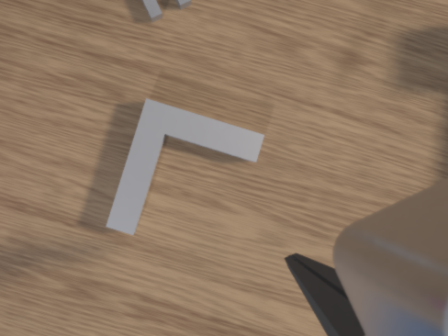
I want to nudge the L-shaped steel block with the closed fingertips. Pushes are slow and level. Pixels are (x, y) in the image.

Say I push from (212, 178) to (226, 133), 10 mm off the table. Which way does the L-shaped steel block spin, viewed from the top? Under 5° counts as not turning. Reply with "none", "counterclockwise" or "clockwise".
counterclockwise
